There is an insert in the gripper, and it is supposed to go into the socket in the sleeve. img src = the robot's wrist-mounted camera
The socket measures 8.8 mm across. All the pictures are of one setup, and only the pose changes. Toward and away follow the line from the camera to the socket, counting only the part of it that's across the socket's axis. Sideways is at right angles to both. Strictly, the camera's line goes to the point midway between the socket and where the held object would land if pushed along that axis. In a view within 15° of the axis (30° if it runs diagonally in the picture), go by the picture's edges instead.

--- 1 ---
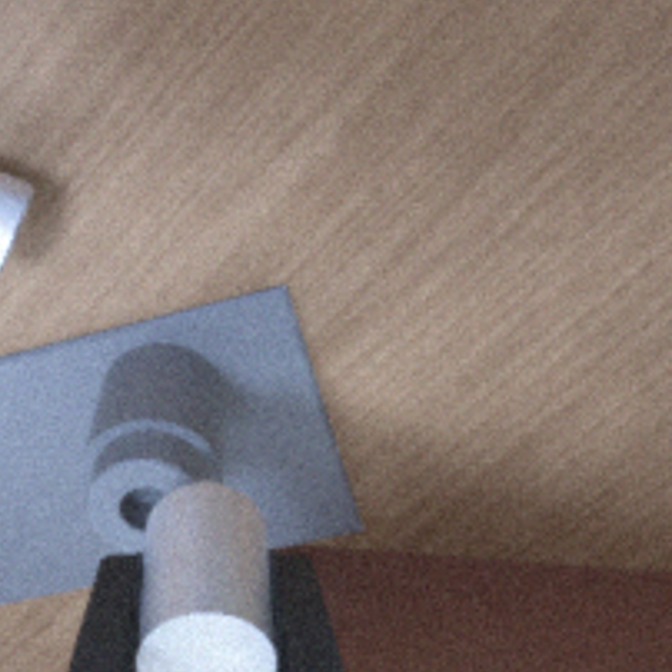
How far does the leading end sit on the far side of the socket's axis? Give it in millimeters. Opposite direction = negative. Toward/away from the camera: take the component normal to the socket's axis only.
-6.6
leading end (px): x=206, y=499
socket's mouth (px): x=147, y=510
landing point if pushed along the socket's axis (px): x=207, y=483

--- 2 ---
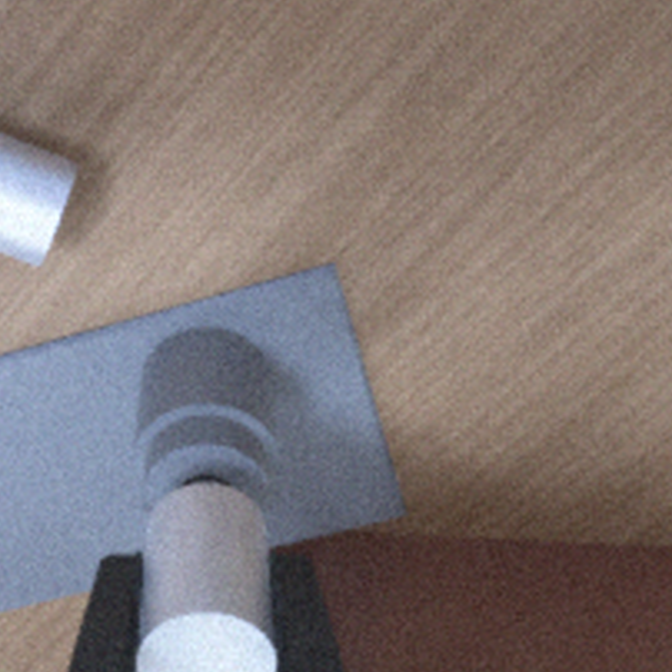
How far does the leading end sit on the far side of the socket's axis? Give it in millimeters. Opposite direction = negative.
0.0
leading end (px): x=206, y=499
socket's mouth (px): x=206, y=498
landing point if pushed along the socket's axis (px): x=206, y=498

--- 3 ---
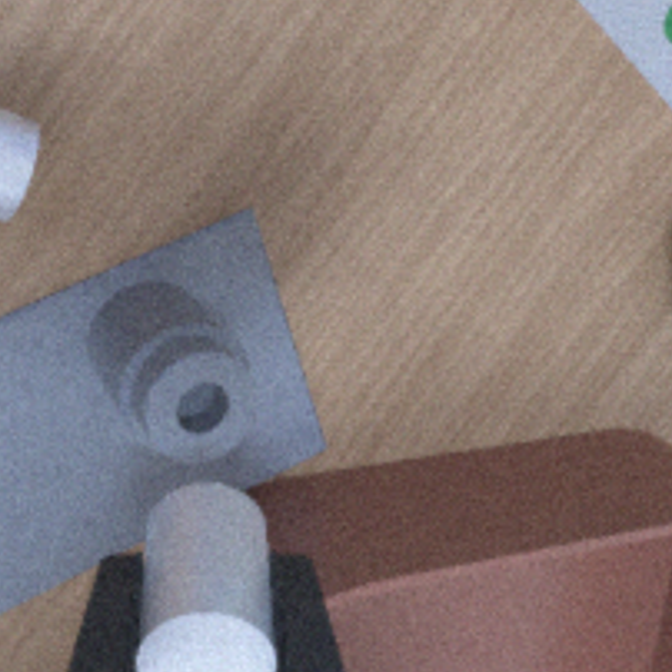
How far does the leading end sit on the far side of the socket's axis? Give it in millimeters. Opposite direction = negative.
5.3
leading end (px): x=206, y=499
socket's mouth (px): x=202, y=409
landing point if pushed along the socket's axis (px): x=180, y=460

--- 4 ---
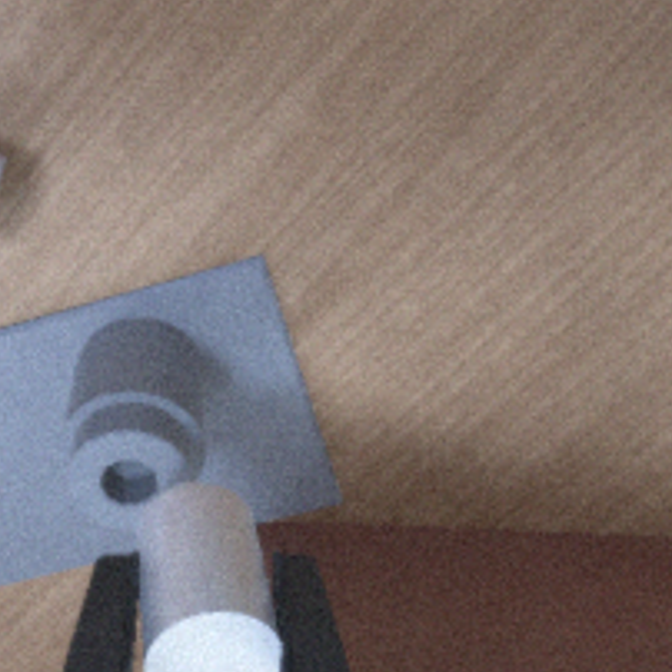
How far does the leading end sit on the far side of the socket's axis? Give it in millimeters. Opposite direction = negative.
-1.1
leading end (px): x=190, y=499
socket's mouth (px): x=129, y=483
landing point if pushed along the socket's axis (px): x=191, y=481
